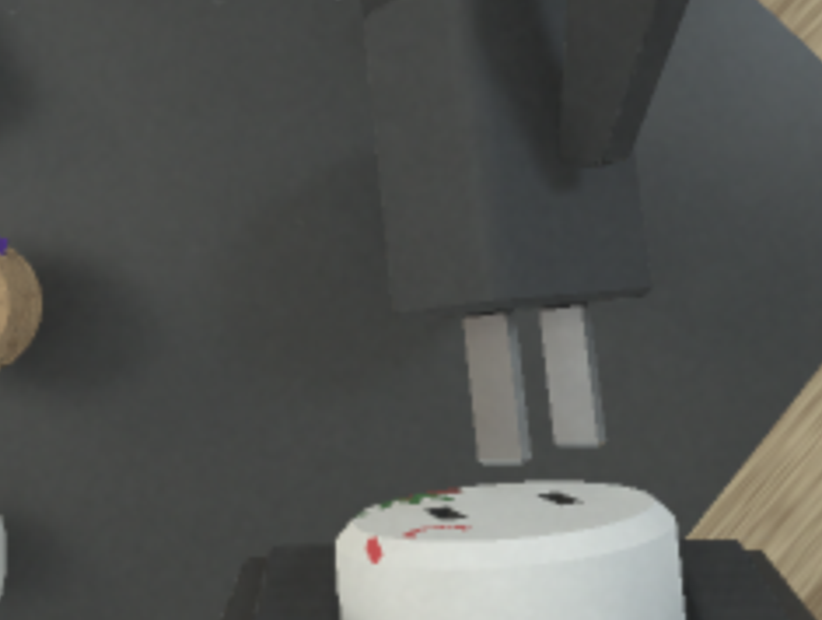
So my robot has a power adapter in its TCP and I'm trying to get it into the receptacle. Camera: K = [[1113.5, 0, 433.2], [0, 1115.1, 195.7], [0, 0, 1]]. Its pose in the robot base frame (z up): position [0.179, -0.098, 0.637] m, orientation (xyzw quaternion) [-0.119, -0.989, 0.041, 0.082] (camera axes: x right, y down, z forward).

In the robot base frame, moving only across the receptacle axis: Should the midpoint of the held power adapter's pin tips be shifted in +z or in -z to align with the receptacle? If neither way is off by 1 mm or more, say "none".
+z
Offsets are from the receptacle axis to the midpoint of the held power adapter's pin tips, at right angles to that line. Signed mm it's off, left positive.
-5 mm
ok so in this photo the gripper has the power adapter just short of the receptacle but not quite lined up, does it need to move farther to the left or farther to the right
farther to the left
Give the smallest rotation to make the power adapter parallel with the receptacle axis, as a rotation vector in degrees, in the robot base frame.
[-2, 0, -1]
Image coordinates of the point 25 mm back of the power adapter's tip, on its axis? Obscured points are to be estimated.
x=518, y=228
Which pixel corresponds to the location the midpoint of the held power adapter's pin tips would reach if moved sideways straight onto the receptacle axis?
x=499, y=464
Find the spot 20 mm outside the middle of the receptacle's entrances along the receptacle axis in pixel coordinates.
x=486, y=314
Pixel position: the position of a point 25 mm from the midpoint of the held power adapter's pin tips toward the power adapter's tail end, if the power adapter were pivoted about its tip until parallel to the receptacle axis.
x=524, y=227
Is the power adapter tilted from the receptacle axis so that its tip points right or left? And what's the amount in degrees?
2° right
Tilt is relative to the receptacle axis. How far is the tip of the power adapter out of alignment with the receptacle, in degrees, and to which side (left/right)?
2 degrees, right
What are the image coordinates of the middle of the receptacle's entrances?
x=502, y=505
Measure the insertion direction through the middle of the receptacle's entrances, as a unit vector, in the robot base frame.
[0.17, 0.99, 0.01]
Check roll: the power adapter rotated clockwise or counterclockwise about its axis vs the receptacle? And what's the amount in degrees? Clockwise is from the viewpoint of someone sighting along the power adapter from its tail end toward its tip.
28° counterclockwise
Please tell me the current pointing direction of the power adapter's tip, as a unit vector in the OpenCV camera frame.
[0.10, 0.99, -0.12]
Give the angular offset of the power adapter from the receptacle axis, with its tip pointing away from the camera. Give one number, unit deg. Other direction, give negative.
-1
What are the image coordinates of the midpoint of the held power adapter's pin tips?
x=544, y=454
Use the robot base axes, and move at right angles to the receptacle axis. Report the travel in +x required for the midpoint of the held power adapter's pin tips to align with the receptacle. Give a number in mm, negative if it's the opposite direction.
6
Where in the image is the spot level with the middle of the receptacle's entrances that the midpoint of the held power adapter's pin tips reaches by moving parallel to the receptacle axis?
x=547, y=494
